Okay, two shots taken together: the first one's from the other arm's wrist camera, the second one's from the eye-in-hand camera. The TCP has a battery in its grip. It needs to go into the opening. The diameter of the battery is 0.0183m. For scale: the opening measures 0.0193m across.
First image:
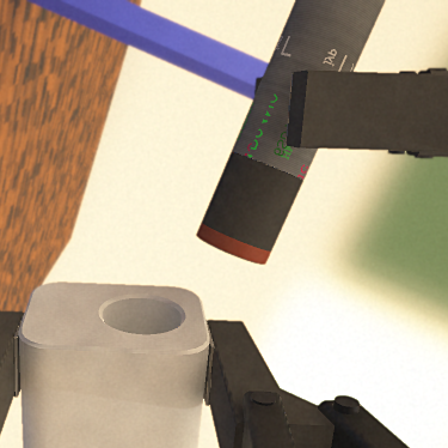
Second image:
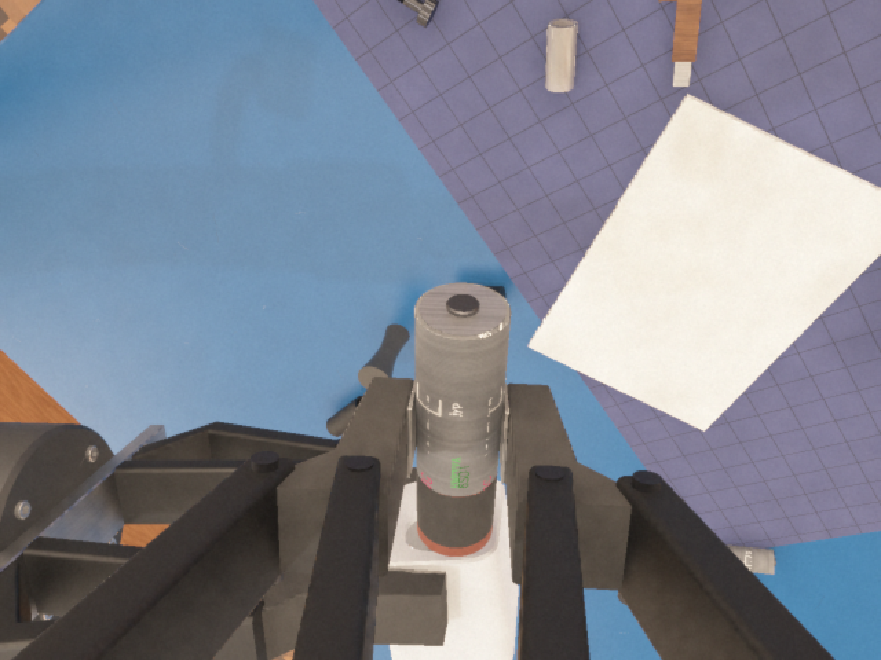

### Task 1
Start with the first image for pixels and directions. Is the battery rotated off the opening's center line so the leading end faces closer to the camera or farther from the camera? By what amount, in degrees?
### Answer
closer, 14°

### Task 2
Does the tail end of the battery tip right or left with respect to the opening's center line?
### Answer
right

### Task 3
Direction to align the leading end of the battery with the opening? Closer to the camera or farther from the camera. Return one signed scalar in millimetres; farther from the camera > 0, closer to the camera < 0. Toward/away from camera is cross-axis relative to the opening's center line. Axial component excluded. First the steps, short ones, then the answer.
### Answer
The first image: leading end at (230, 250), opening at (142, 312)
The second image: leading end at (454, 526), opening at (439, 528)
Let g be the gap along the axis, d the offset away from the first image's camera, and s the offset to the right in the first image
s ≈ 19.7 mm
In the first image it looks 16.4 mm out along the axis: 0.89 g + 0.46 d - 0.03 s = 16.4
In the second image it looks 3.6 mm across the axis (right is positive): 0.94 d - 0.33 s = 3.6
Solving: g = 13.5 mm, d = 10.7 mm
Answer: -10.7
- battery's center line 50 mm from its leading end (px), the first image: (319, 47)
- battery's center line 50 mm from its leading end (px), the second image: (460, 368)
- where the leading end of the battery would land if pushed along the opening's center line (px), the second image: (462, 573)
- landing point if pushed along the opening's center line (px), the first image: (224, 300)

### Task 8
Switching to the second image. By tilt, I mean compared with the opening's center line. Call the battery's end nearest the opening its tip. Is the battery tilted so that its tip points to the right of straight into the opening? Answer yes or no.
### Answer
no
